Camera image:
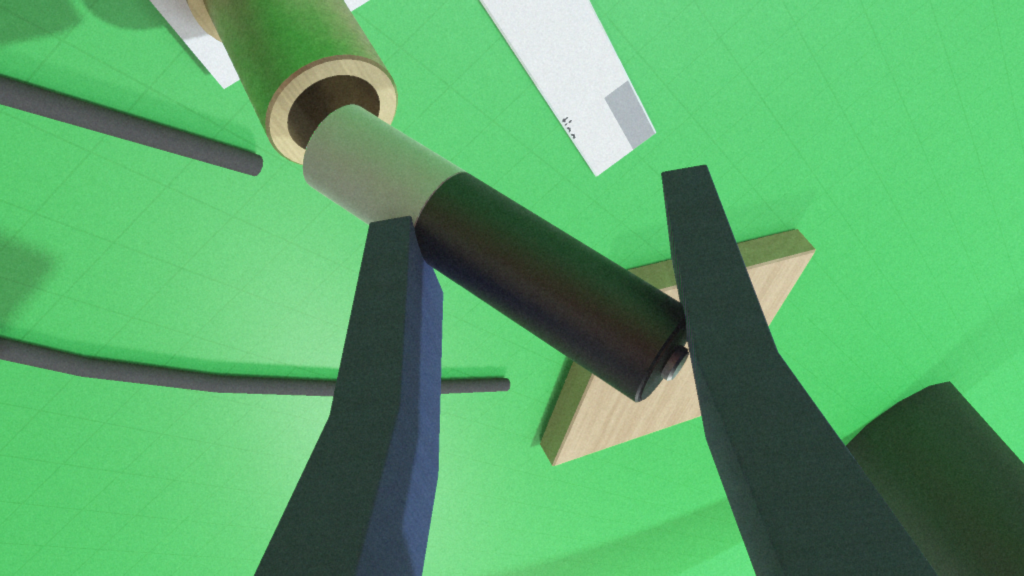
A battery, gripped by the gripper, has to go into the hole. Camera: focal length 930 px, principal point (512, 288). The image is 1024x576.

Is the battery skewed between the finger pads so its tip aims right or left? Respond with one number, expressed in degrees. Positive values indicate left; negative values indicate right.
47.8
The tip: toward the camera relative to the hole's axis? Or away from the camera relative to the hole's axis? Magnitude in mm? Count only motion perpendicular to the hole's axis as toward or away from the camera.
Toward, 5.1 mm
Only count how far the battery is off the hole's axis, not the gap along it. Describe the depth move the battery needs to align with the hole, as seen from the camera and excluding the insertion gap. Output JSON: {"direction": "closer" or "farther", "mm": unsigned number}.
{"direction": "farther", "mm": 5.1}
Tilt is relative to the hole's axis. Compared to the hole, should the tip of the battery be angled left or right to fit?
Right.
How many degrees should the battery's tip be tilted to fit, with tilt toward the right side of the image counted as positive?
25.0°
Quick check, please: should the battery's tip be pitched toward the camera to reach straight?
No
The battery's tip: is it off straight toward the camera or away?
Toward, by 9.9°.
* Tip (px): (334, 145)
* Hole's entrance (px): (334, 115)
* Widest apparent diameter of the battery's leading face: 90 px
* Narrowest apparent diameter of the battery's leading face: 49 px
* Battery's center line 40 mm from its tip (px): (634, 337)
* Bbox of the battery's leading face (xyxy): [301, 104, 365, 185]
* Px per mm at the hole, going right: 8.2
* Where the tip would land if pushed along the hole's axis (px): (305, 93)
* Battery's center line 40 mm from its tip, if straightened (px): (487, 432)
